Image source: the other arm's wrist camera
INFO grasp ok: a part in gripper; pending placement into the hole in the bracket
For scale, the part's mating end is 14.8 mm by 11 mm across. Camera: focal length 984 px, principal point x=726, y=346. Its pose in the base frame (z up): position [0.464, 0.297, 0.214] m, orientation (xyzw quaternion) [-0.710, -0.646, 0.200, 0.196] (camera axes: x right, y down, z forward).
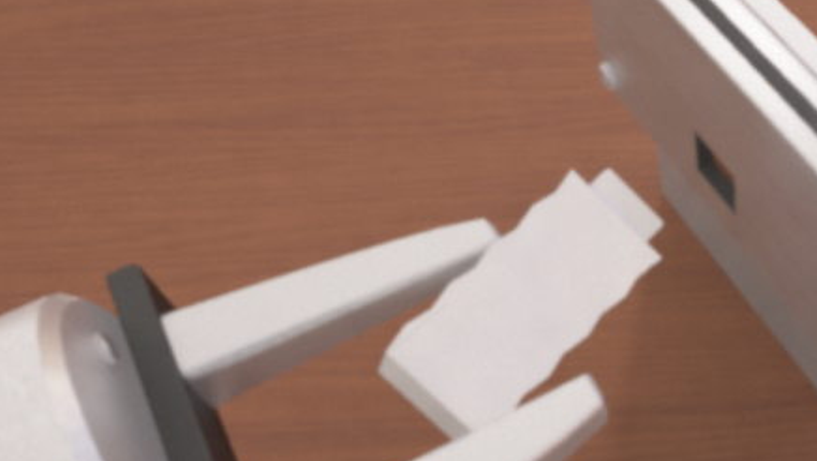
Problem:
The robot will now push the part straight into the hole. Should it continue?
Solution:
Not yet. Swing the part's tail end 17° toward the top of the picture and 13° away from the viewer, pivoting on its tip. Twist it 32° anticlockwise, as seen from its tail end. Move the part 1.9 mm toward the bottom of the picture and 2.2 mm away from the viewer. Then guide it straight in.
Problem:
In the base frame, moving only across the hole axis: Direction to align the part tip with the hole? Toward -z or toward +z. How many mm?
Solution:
-z, 2.9 mm
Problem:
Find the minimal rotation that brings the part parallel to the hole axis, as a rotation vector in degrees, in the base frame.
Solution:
[-1, 0, -21]
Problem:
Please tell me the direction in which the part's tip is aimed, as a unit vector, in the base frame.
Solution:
[-0.75, 0.66, 0.01]
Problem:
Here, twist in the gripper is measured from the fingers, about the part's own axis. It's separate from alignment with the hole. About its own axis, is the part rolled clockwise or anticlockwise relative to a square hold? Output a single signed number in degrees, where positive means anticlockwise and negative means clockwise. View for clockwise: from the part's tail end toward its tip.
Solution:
-32
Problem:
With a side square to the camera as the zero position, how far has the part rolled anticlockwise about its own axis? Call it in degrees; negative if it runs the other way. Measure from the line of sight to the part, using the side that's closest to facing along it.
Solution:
1
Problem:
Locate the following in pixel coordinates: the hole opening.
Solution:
x=715, y=173
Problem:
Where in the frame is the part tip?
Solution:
x=628, y=204
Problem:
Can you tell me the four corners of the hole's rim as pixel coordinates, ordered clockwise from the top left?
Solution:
x=694, y=129, x=734, y=177, x=736, y=215, x=697, y=169
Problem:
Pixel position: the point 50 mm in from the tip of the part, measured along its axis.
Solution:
x=446, y=385
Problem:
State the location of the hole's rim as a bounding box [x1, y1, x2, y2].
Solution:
[694, 129, 736, 215]
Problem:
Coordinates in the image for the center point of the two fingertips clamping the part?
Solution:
x=546, y=312
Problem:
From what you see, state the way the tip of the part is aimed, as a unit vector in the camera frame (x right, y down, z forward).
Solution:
[0.60, -0.69, 0.40]
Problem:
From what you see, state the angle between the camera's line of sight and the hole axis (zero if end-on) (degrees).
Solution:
71°
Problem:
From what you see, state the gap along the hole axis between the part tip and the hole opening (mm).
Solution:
19.8 mm
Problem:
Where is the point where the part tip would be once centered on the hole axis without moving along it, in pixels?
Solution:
x=630, y=214
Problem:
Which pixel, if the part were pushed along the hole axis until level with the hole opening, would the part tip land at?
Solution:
x=714, y=162
